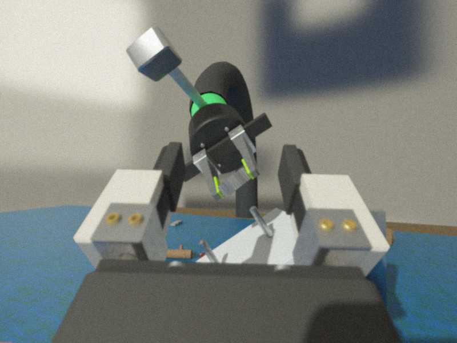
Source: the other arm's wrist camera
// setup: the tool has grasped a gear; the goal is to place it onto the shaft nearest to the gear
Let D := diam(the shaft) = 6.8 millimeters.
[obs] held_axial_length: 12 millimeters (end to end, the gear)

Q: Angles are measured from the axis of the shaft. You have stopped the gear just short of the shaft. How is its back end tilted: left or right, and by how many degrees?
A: Left, 6°
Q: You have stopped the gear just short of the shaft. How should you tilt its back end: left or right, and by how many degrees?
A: Right, 6°
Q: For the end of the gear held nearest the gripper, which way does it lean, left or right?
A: left
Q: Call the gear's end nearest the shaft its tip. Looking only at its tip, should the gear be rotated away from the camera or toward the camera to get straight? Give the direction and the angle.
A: Away from the camera, 7°
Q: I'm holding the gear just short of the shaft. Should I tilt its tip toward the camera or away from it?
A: Away from the camera.
